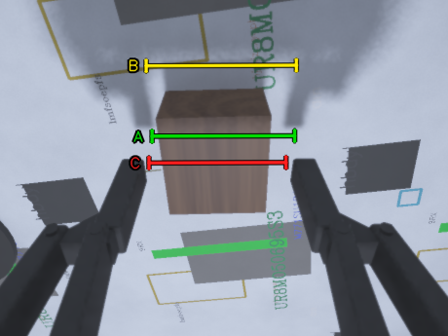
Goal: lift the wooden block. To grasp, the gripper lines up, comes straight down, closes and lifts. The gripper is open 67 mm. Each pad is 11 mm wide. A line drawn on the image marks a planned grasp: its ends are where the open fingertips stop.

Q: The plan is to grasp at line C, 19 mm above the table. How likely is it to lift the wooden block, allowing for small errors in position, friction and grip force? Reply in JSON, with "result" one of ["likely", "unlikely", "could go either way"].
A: {"result": "likely"}
